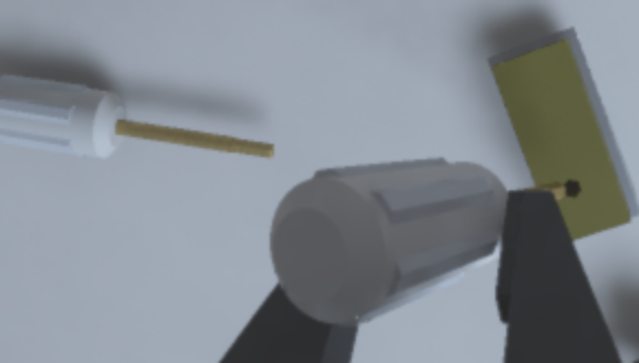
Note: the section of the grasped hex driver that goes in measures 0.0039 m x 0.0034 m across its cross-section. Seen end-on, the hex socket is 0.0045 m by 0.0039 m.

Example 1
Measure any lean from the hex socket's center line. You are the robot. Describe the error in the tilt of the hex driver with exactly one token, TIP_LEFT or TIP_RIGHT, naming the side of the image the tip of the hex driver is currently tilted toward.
TIP_RIGHT
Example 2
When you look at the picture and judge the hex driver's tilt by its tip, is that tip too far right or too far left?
The tip is too far right.
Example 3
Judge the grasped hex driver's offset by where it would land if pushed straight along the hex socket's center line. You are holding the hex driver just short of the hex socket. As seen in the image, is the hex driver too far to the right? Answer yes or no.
No
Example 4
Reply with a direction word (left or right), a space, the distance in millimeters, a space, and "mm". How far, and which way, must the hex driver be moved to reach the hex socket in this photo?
right 2.5 mm
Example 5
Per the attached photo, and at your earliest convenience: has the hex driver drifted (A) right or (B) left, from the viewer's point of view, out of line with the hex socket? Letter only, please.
B
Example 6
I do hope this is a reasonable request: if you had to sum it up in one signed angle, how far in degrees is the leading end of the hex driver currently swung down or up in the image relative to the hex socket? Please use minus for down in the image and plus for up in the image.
-9°
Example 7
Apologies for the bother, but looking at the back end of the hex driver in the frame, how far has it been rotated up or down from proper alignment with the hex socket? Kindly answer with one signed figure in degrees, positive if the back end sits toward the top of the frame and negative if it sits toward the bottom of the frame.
+9°
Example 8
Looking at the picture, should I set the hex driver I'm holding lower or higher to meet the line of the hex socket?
lower
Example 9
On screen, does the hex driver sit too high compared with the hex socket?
Yes
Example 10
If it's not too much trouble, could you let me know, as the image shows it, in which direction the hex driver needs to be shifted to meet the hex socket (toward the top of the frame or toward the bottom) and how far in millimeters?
Toward the bottom of the frame, 1.3 mm
